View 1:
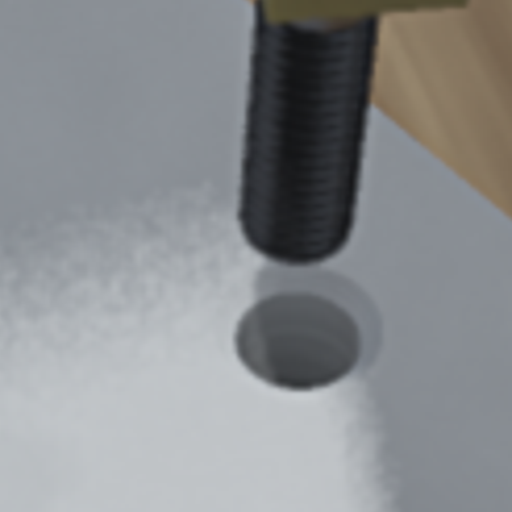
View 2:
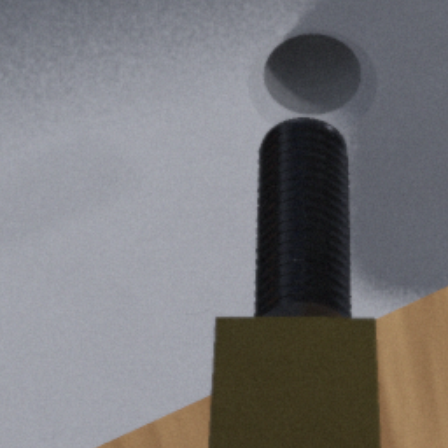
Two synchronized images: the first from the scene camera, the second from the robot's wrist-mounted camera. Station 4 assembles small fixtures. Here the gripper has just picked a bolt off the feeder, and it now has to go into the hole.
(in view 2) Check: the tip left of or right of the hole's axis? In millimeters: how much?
0.8 mm left
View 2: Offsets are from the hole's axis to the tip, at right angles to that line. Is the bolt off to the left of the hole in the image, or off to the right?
It's off to the left.
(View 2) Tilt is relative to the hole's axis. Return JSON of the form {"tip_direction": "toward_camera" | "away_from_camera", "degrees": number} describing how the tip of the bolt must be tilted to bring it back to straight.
{"tip_direction": "away_from_camera", "degrees": 3}
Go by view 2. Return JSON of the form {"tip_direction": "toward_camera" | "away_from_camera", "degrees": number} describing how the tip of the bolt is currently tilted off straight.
{"tip_direction": "toward_camera", "degrees": 3}
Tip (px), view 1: [295, 223]
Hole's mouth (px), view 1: [298, 328]
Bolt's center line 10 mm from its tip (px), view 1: [305, 125]
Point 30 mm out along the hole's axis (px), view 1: [327, 19]
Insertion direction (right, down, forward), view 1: [0.00, 0.66, 0.75]
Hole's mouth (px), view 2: [312, 84]
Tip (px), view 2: [303, 150]
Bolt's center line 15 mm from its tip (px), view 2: [303, 266]
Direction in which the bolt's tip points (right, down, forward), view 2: [0.00, -0.72, 0.69]
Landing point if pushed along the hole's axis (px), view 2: [303, 80]
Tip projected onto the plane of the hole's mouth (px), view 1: [286, 325]
